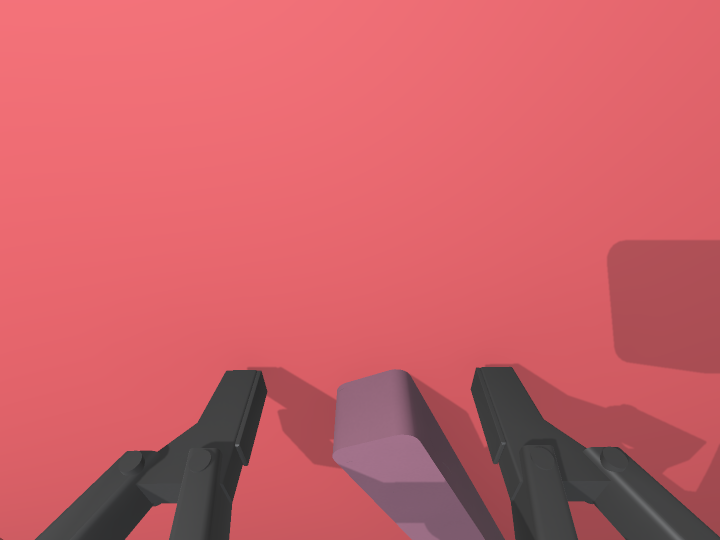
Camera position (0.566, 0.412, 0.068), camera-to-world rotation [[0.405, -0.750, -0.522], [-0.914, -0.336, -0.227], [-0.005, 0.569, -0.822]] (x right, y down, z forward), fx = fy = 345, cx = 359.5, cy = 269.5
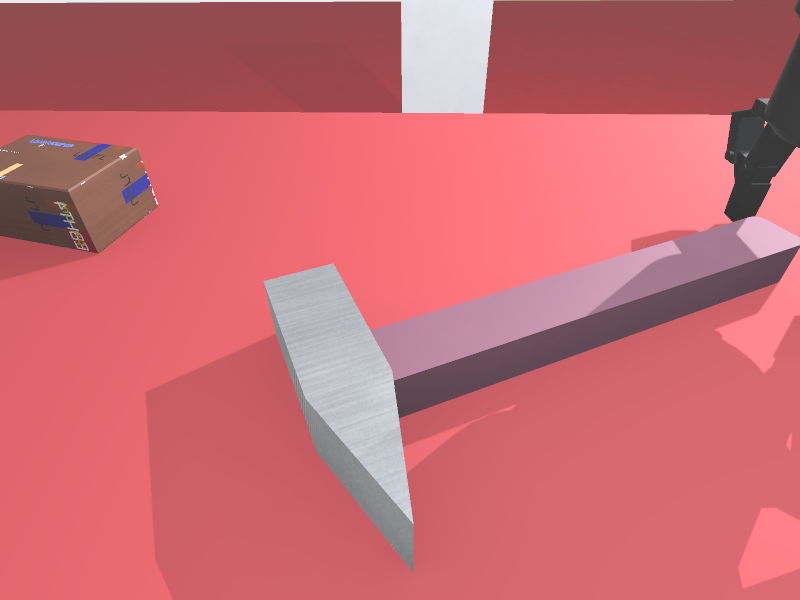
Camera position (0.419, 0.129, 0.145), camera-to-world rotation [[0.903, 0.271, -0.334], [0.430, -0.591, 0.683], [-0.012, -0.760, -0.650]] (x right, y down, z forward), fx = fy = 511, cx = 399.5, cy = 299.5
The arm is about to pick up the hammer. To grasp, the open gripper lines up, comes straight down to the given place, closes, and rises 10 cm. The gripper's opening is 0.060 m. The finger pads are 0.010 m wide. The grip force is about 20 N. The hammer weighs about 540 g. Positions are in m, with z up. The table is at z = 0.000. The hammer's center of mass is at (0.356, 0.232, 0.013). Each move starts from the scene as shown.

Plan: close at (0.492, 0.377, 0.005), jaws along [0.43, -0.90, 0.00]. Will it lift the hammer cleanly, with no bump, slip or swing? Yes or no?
No

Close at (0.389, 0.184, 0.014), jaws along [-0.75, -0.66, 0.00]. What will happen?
It swings in the fingers, since they grip too far from its center of mass.
